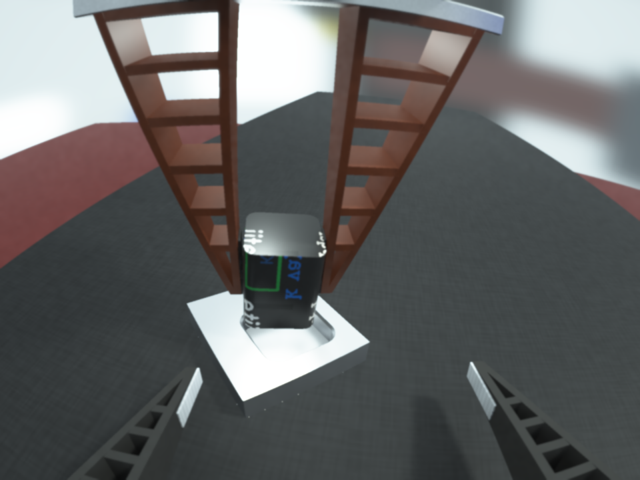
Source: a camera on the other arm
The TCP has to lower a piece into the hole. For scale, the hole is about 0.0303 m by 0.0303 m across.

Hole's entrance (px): (286,326)
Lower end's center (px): (277,304)
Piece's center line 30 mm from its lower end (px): (283,242)
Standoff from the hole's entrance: 8.4 mm
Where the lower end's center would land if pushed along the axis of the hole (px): (277,319)
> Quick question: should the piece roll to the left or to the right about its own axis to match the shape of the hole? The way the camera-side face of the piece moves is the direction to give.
Right
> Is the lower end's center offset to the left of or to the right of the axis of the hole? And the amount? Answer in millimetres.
Left, 3.6 mm
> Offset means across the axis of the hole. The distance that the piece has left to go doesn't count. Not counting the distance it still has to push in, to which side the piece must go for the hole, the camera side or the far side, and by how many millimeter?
To the camera side, 4.1 mm.
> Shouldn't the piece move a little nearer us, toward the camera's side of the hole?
Yes
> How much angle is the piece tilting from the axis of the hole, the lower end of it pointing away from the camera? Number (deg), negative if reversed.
+5
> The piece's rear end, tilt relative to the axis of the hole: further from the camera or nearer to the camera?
Nearer
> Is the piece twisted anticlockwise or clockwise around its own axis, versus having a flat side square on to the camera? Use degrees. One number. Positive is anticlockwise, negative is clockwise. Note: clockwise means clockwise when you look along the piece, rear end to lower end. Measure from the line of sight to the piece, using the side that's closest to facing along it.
+5
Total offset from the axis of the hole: 5.5 mm
